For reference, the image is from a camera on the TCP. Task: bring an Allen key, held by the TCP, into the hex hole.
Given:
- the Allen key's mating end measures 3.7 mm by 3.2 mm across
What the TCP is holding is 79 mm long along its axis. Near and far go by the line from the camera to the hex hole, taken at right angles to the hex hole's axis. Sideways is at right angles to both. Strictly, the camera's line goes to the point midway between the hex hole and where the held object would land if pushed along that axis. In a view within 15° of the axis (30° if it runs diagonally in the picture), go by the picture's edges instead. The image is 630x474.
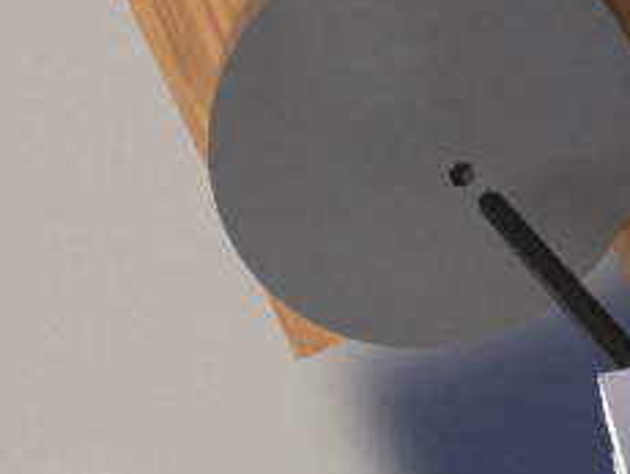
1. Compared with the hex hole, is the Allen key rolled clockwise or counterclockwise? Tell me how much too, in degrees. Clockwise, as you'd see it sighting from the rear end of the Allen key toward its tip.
Can't tell exactly from this view: somewhere between 13° clockwise and 15° counterclockwise. I'd look again from closer, or from another side.

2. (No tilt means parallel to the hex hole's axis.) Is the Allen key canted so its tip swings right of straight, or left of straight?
Left

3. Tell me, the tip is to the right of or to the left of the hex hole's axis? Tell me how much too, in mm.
1 mm right

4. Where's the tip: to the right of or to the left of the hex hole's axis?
right

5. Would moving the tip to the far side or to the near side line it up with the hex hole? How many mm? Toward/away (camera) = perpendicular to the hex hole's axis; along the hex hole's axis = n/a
2 mm to the near side

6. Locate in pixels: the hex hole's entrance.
(462, 174)

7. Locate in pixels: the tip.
(489, 201)

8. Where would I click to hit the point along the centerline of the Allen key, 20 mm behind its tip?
(540, 260)

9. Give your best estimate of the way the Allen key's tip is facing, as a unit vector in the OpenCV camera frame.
[-0.17, -0.27, 0.95]

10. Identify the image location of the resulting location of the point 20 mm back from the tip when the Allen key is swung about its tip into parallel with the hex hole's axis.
(525, 262)

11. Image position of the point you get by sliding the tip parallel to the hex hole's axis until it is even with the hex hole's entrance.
(476, 178)

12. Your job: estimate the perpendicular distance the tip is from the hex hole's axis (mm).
2

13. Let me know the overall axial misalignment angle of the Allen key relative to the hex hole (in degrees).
5
